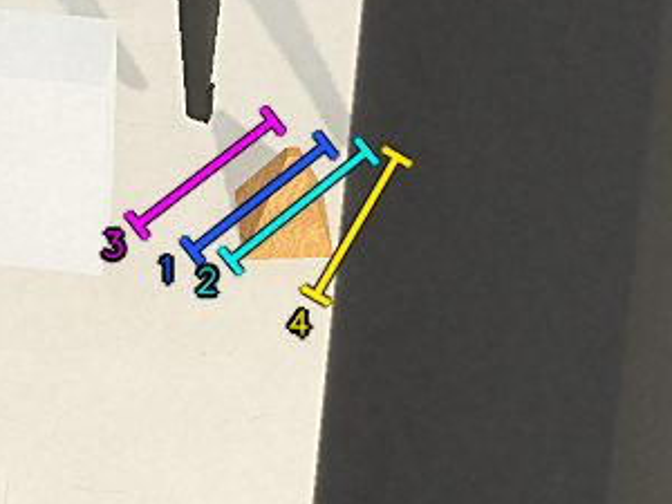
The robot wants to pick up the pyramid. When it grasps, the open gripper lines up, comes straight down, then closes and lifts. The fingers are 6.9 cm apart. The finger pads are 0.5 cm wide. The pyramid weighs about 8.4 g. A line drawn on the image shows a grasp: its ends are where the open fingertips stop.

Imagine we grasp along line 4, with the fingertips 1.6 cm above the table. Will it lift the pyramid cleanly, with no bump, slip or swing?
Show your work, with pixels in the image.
Open fingertips: (315, 295) and (396, 156)
Way in: clear.
Between the pads: nothing. They close 1.1 cm to the side of it.
Answer: No
